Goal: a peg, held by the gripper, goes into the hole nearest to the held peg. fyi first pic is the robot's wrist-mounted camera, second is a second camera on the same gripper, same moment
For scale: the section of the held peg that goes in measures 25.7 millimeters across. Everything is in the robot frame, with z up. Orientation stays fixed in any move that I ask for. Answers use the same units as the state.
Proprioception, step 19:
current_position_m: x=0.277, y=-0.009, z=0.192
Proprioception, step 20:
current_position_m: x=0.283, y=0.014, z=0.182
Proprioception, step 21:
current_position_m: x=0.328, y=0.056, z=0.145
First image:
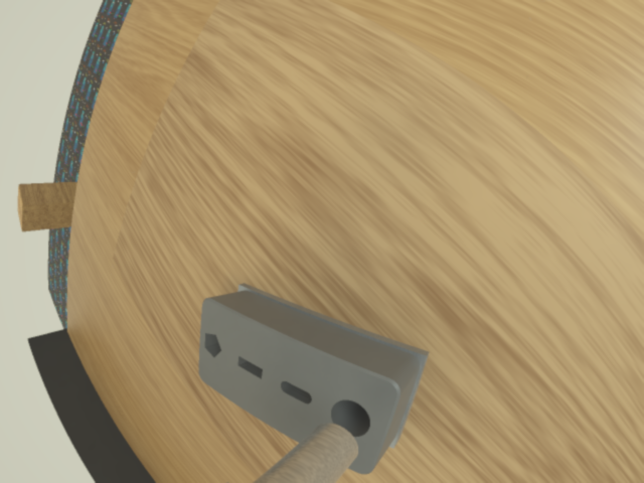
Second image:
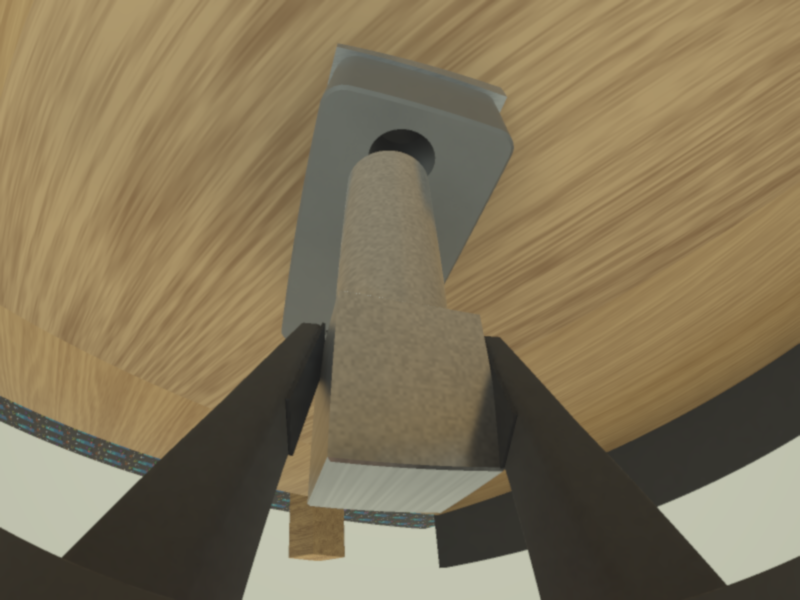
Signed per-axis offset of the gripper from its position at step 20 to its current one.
x=0.045, y=0.042, z=-0.037
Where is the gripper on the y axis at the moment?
0.056
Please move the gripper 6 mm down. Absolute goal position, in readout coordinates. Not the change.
x=0.328, y=0.056, z=0.139
